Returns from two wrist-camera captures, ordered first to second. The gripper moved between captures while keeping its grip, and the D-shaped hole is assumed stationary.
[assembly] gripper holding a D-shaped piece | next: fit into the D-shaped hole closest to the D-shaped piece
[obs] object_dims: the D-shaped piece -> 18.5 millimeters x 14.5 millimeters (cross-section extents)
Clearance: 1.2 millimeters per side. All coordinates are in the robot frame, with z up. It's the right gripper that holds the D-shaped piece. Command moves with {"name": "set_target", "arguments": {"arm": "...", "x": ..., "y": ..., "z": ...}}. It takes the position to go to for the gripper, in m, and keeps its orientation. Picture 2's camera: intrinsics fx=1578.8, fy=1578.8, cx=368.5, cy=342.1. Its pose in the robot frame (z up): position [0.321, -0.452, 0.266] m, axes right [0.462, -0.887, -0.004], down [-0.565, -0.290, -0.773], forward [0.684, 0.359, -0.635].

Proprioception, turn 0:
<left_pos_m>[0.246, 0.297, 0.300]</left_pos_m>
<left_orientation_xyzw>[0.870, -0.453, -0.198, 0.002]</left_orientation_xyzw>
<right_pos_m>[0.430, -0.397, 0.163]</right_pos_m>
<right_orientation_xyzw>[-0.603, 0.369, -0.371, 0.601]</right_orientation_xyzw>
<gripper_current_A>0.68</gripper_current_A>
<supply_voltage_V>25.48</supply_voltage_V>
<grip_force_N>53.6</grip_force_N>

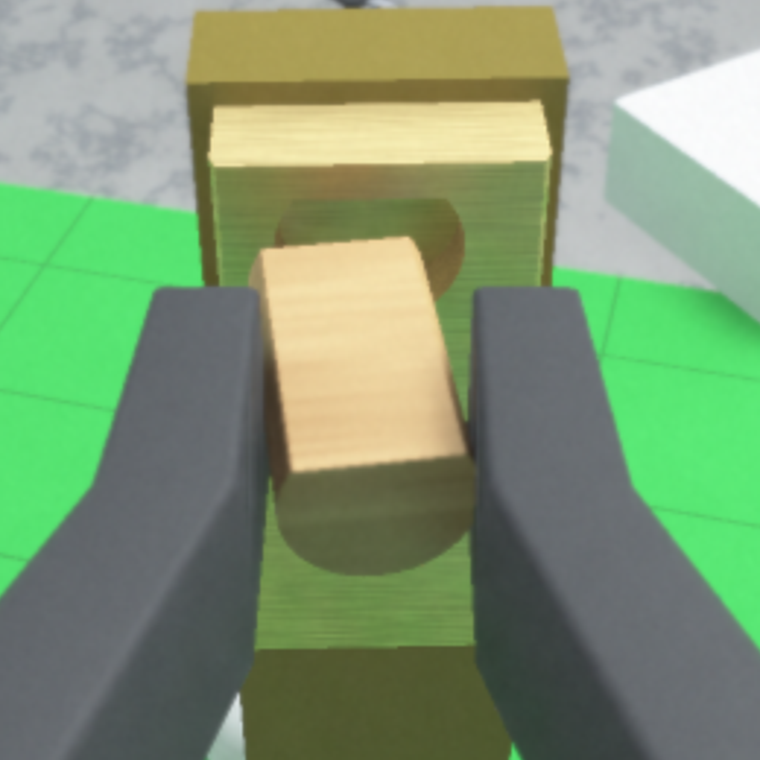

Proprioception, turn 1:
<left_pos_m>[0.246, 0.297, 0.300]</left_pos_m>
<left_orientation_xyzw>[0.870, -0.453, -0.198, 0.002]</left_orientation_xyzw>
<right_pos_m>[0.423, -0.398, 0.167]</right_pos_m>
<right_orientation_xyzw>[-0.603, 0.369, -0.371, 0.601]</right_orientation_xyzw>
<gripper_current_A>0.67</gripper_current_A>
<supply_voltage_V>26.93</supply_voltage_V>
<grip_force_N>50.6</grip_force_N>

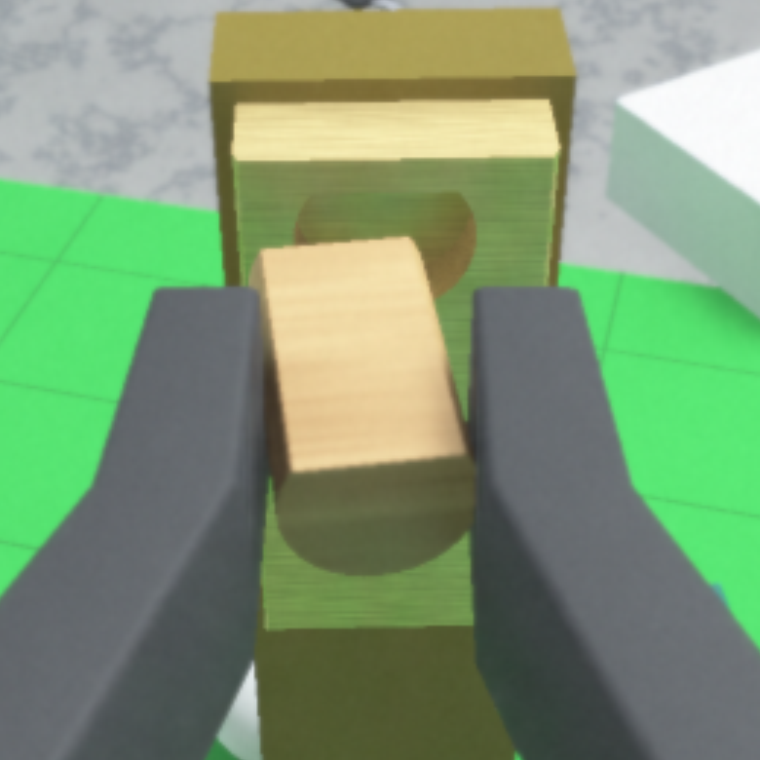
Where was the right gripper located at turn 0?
[0.430, -0.397, 0.163]

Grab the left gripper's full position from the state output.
[0.246, 0.297, 0.300]

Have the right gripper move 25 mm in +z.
{"name": "set_target", "arguments": {"arm": "right", "x": 0.423, "y": -0.398, "z": 0.192}}
